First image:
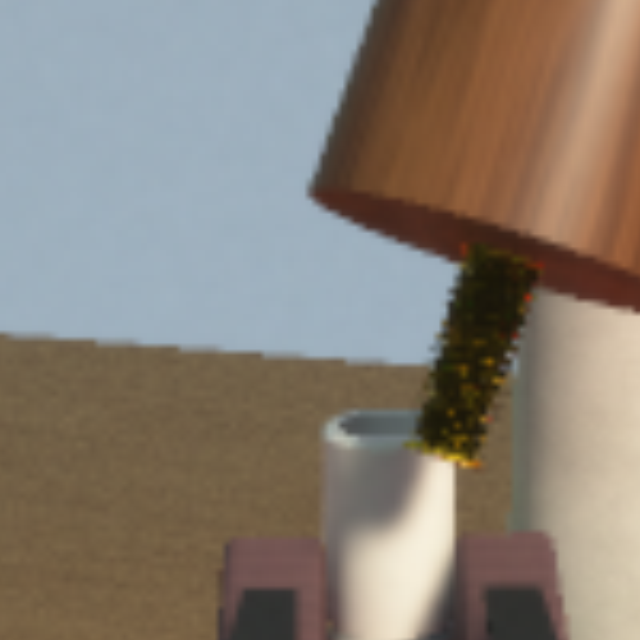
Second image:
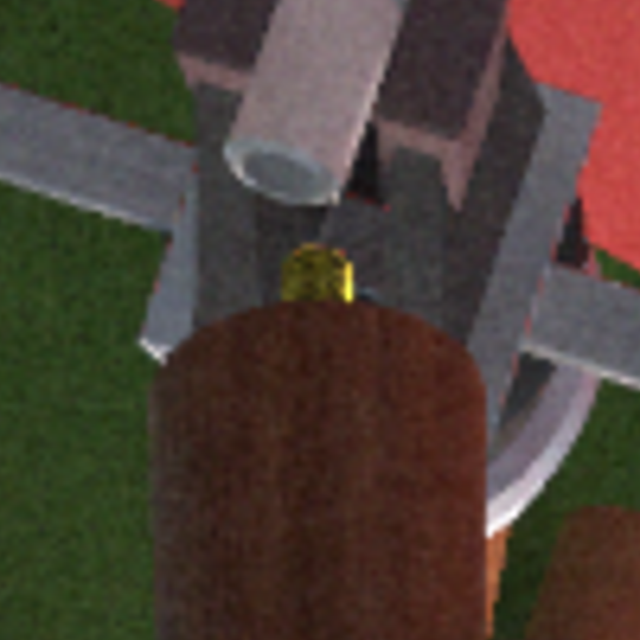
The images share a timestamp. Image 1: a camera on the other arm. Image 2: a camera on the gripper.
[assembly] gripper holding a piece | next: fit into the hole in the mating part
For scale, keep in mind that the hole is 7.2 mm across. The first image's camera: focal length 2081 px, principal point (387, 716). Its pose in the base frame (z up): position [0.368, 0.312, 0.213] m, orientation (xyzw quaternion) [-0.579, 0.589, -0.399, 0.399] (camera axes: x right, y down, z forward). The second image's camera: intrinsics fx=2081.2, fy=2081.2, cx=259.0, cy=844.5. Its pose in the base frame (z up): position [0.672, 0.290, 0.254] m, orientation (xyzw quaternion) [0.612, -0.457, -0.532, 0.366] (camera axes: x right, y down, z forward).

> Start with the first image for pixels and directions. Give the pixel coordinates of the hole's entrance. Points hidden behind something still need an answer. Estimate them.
(387, 425)

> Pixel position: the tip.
(442, 458)

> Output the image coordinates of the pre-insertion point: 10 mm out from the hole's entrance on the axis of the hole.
(385, 290)

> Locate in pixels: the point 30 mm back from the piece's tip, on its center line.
(575, 24)

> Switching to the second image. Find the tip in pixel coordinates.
(315, 267)

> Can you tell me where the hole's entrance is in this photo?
(281, 176)

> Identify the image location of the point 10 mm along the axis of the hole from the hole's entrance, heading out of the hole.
(240, 292)

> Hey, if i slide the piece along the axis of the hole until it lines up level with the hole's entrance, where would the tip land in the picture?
(320, 253)

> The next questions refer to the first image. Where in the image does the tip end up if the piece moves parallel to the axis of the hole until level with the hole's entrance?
(442, 476)

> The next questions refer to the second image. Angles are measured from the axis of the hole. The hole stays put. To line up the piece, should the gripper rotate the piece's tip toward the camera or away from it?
Rotate the tip 20° toward the camera.

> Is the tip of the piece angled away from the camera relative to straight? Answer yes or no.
yes

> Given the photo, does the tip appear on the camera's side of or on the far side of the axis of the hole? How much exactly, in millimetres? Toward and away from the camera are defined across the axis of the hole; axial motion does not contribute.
Far side, 12 mm

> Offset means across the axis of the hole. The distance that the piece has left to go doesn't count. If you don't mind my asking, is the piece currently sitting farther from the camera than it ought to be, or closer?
farther

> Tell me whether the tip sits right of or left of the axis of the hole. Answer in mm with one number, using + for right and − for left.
5

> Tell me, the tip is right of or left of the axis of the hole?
Right

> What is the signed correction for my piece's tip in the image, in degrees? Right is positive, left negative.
16°

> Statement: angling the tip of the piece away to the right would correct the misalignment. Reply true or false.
true
